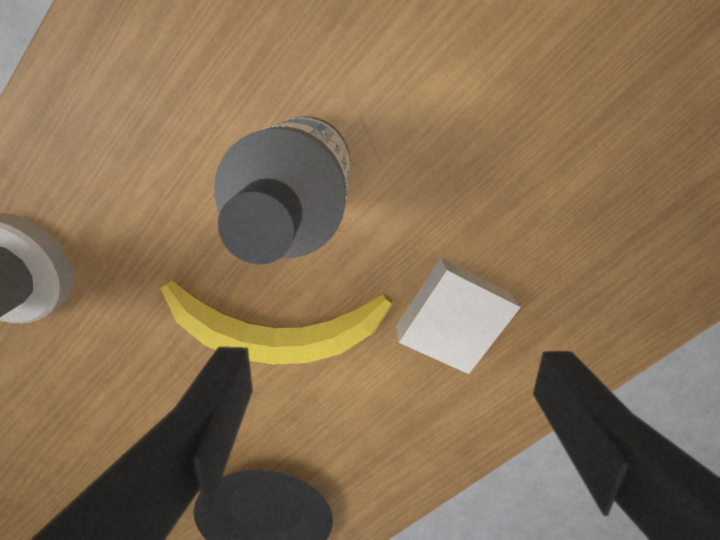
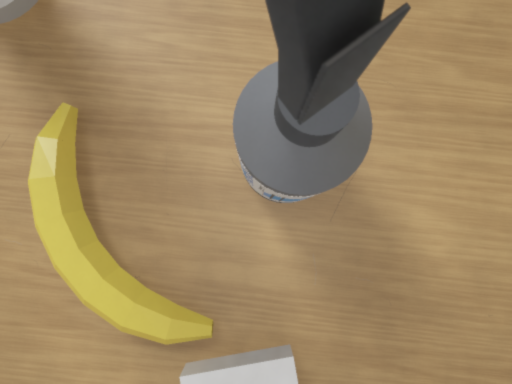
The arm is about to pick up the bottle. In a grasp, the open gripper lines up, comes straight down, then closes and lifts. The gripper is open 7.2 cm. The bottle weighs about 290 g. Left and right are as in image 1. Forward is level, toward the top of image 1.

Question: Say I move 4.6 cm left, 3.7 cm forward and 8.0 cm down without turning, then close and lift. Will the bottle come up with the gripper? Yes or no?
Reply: No
